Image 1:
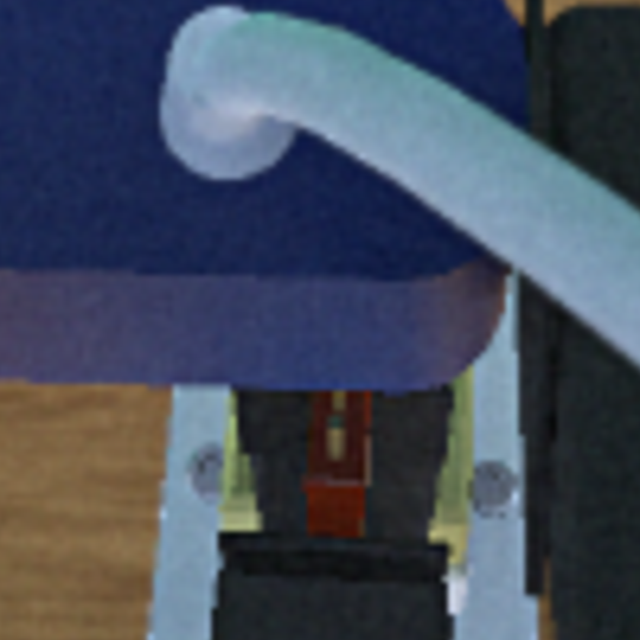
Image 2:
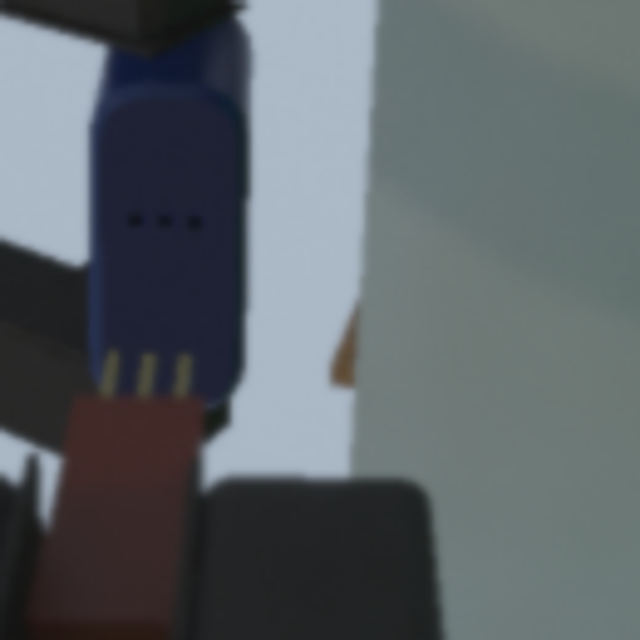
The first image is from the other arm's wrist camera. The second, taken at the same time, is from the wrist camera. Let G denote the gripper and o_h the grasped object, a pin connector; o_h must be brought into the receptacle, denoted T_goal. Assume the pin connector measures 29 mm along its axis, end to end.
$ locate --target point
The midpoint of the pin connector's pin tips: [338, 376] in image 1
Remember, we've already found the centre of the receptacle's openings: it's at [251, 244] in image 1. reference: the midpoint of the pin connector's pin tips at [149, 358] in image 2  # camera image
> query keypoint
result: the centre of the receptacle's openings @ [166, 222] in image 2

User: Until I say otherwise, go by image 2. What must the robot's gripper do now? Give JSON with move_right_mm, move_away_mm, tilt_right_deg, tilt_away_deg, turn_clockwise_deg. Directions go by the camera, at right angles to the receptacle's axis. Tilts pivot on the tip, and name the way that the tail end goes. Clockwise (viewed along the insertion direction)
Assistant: {"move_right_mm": 0.1, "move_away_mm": 3.8, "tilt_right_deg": 1, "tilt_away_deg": -1, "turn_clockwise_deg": 1}
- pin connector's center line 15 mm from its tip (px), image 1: [339, 438]
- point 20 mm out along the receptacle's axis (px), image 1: [268, 347]
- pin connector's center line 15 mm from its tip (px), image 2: [129, 491]
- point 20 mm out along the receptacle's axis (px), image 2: [152, 348]
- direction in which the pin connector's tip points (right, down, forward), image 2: [0.03, -0.31, 0.95]
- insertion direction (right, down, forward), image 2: [0.01, -0.30, 0.95]
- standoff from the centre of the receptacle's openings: 27.4 mm
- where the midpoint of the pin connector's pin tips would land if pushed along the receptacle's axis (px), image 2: [169, 182]
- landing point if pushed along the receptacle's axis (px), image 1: [329, 241]
